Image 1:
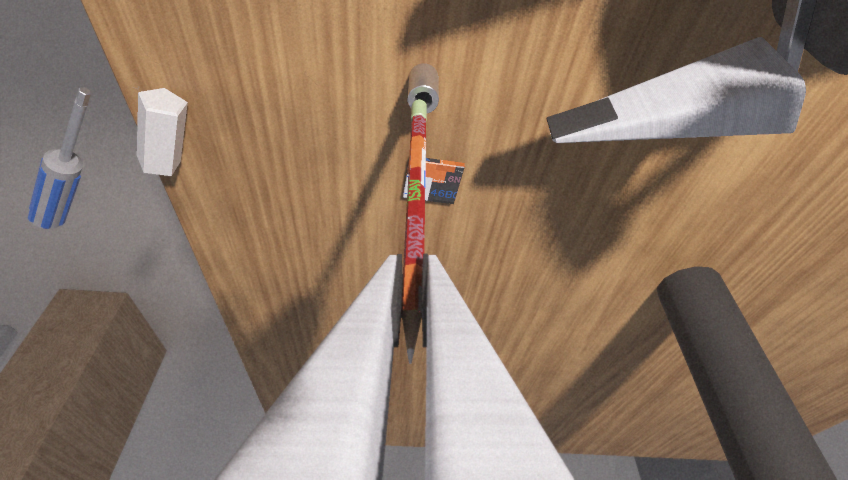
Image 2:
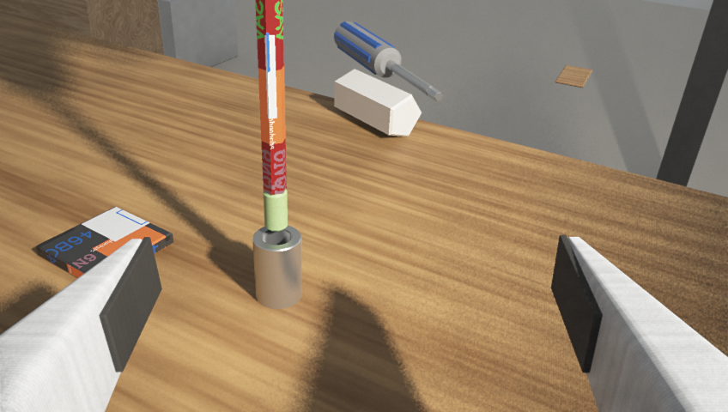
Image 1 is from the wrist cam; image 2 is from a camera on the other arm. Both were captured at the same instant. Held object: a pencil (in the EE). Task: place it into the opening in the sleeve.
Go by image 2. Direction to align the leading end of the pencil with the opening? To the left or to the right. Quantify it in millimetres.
right, 0.2 mm

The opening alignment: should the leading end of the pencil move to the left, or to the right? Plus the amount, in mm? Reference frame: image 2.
right, 0.2 mm

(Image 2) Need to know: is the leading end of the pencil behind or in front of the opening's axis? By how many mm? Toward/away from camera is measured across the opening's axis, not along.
behind, 2.6 mm

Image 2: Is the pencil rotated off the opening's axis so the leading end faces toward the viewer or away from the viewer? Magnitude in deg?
0°

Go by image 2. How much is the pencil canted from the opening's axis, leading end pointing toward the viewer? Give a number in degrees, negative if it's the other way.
0
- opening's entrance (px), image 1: (423, 100)
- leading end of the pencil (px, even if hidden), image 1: (419, 105)
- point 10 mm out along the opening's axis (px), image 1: (423, 110)
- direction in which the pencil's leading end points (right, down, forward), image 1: [0.02, -0.74, 0.68]
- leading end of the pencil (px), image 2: (276, 226)
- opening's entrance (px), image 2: (277, 236)
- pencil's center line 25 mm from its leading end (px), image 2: (274, 162)
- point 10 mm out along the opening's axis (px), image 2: (276, 211)
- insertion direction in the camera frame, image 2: [-0.04, 0.85, 0.52]
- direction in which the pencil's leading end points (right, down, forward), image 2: [-0.04, 0.85, 0.52]
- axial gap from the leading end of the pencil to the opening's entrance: 2.3 mm
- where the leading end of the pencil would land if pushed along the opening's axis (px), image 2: (276, 232)
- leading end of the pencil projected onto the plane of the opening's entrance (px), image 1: (419, 103)
